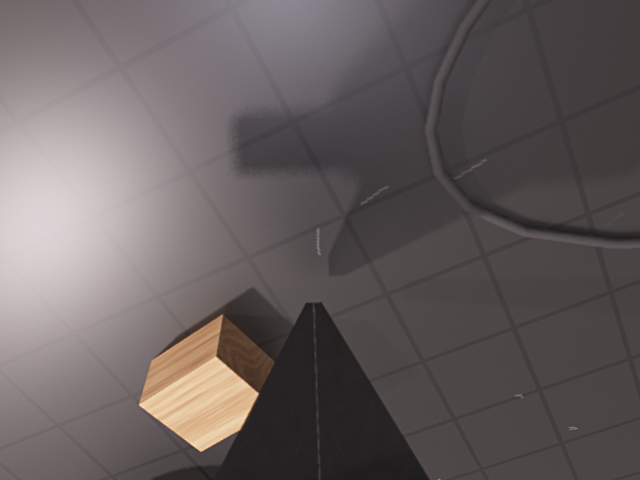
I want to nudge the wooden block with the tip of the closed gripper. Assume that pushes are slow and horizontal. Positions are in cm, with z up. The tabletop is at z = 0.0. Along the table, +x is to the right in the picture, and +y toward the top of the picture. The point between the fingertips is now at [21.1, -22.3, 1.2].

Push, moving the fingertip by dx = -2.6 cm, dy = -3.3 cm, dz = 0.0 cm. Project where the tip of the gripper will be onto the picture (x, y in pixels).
[234, 390]

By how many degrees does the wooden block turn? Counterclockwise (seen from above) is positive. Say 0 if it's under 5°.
-22
